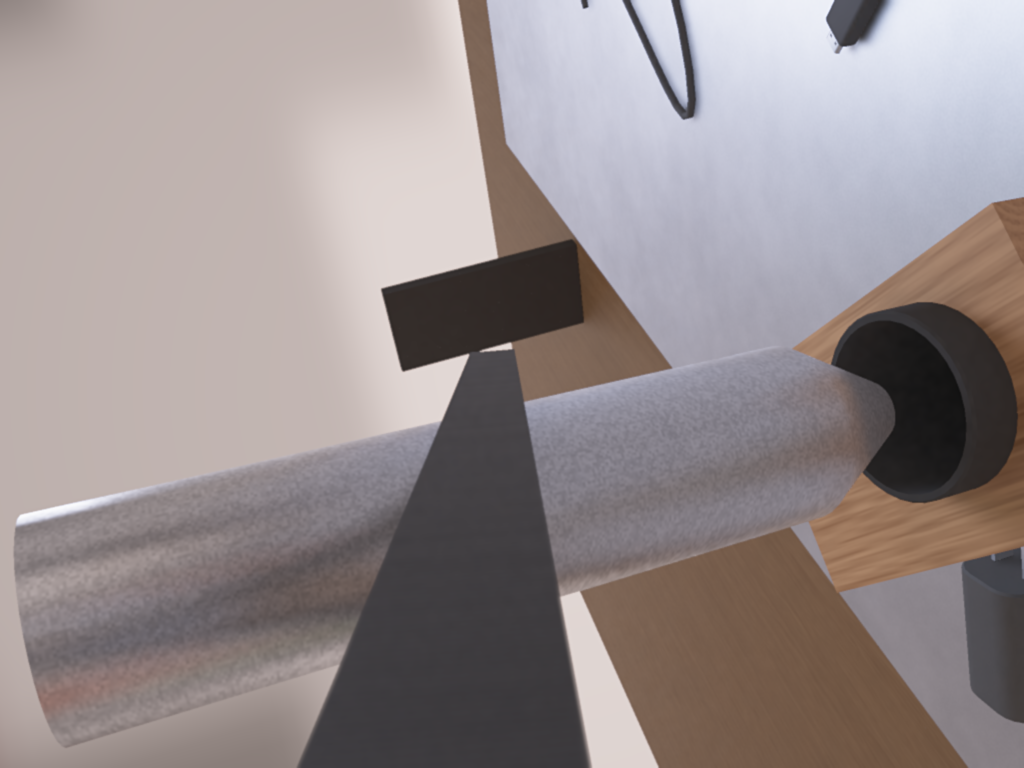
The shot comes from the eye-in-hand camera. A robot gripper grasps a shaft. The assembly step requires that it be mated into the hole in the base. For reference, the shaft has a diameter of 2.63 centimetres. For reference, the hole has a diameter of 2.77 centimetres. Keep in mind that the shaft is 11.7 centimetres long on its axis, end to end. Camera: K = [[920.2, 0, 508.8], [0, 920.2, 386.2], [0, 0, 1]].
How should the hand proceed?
It's lined up and straight, so slide it straight in.
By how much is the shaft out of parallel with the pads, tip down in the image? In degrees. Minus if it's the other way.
0
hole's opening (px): (893, 407)
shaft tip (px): (873, 410)
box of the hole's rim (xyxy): [833, 320, 965, 494]
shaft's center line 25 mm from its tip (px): (737, 446)
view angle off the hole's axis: 49°
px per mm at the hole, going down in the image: 6.5
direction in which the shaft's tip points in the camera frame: [0.92, -0.20, 0.33]
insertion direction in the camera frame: [0.92, -0.20, 0.33]
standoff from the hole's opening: 0.0036 m
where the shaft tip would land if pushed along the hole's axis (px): (891, 405)
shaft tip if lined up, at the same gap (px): (875, 412)
